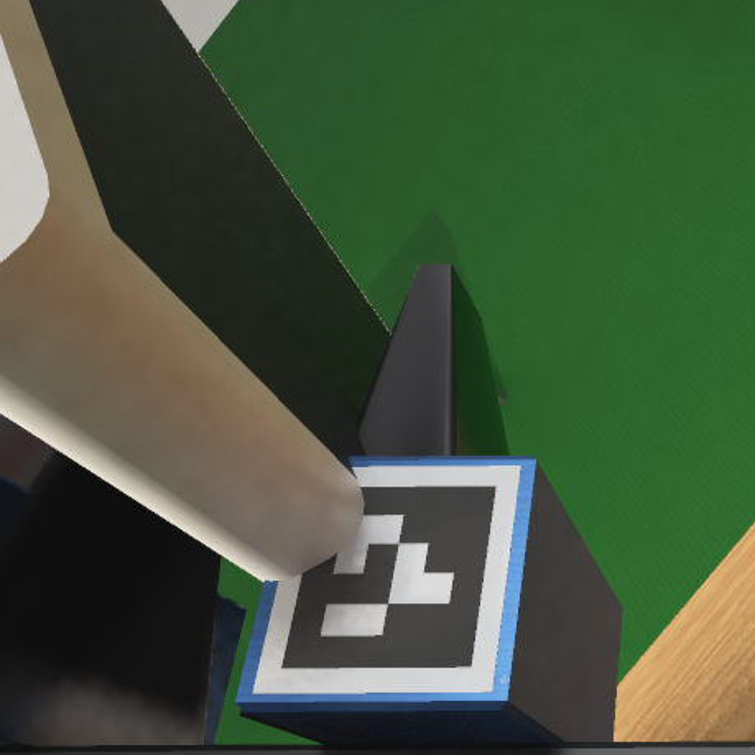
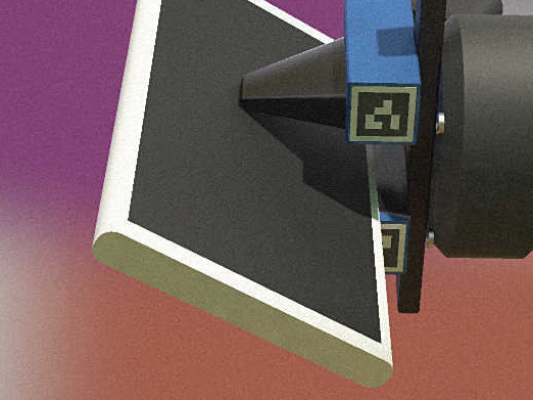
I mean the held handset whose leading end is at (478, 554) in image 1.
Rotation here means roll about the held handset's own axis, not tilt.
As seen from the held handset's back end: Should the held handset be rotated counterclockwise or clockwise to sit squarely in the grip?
clockwise
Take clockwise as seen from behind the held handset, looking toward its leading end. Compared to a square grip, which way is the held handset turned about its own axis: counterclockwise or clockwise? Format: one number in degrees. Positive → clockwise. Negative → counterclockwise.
-31.6
